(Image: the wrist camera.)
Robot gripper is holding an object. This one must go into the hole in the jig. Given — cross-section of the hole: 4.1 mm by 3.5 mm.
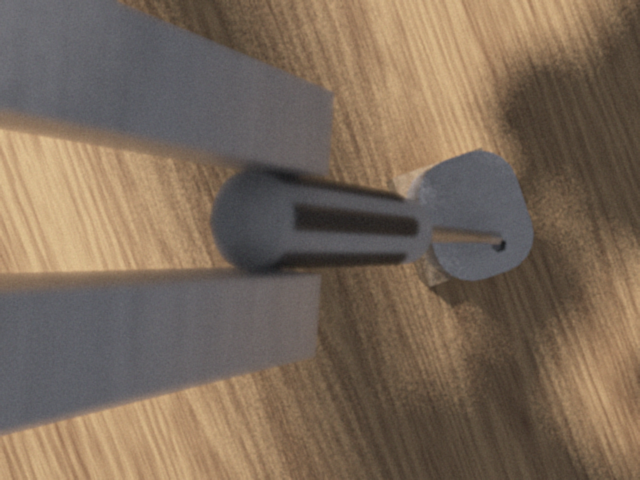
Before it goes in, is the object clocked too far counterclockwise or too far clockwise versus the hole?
clockwise
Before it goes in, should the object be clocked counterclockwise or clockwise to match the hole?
counterclockwise
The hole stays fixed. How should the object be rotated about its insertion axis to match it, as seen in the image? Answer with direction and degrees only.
counterclockwise 23 degrees
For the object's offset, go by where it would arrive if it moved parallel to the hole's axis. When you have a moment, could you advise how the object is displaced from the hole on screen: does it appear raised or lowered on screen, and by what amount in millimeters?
Raised, 1.9 mm
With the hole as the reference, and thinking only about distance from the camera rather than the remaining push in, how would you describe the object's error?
Closer to the camera than the target
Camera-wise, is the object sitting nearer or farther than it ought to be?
nearer
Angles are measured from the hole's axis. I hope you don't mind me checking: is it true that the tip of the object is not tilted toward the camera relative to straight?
Yes
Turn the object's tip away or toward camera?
toward
